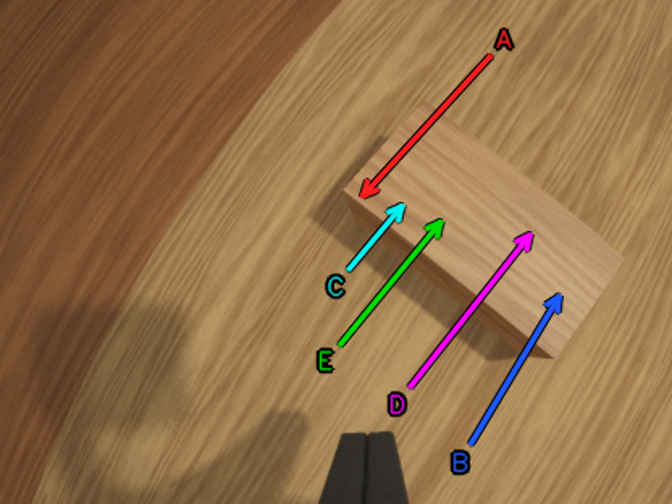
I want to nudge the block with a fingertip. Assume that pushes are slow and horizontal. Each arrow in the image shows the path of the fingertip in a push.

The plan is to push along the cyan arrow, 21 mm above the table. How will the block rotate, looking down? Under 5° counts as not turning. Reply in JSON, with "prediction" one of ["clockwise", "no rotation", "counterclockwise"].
{"prediction": "clockwise"}

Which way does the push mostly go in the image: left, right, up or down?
up

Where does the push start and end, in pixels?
From (349, 269) to (401, 206)
